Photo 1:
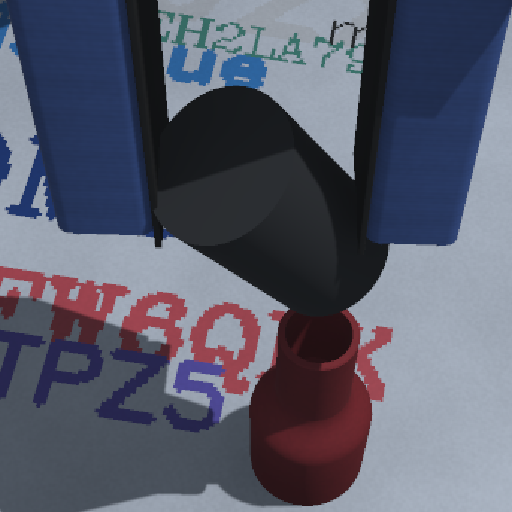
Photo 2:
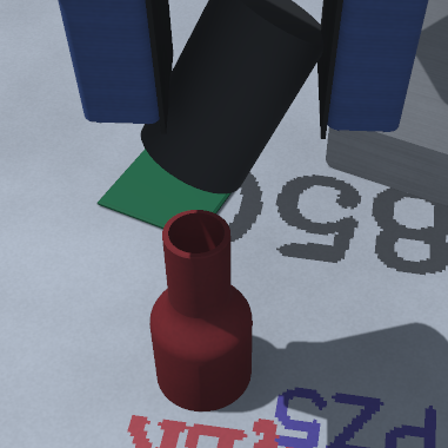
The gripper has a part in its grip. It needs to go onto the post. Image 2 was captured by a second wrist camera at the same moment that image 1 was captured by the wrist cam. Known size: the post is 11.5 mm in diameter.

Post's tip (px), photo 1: (319, 333)
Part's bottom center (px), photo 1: (326, 250)
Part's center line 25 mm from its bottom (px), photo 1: (223, 168)
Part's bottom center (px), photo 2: (191, 158)
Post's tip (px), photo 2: (196, 232)
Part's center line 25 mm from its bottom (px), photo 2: (273, 13)
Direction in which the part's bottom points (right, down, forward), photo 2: [-0.52, 0.71, 0.48]
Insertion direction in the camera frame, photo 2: [-0.07, 0.64, 0.77]
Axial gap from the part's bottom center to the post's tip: 17.5 mm
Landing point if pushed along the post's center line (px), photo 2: (196, 238)
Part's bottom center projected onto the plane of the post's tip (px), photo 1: (318, 324)
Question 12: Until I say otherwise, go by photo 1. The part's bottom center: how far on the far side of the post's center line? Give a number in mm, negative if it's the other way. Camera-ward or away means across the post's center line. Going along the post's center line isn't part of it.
+1.4
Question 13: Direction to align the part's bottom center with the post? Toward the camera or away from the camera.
Toward
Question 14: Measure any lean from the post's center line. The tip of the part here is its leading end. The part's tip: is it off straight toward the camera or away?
Away, by 17°.
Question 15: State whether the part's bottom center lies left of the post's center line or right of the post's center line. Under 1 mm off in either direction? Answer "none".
none
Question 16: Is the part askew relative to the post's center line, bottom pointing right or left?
Right
